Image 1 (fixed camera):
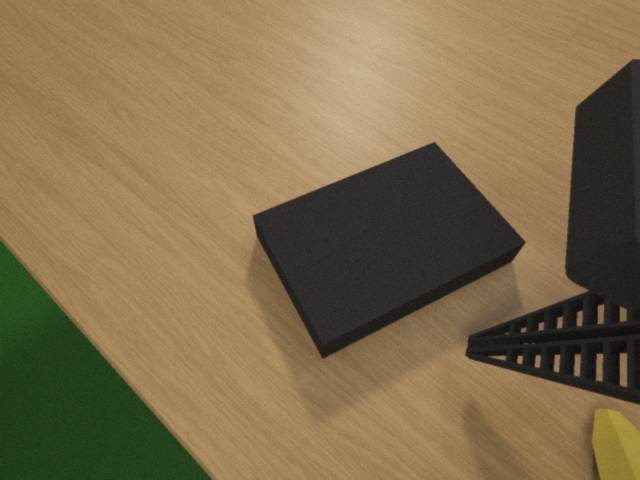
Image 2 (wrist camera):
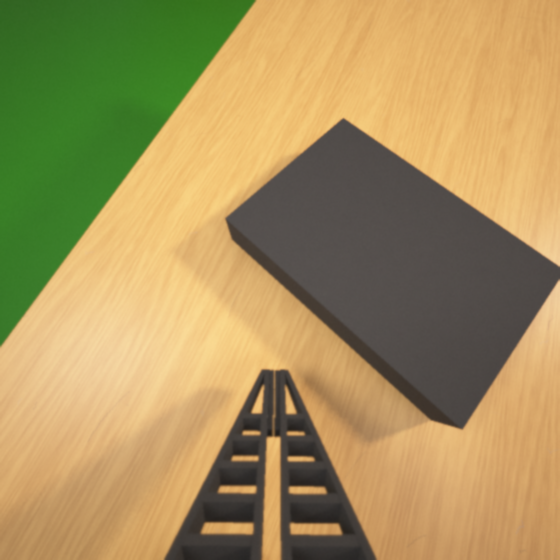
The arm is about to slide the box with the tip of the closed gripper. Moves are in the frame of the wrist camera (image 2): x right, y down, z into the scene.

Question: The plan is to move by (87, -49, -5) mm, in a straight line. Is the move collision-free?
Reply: Yes
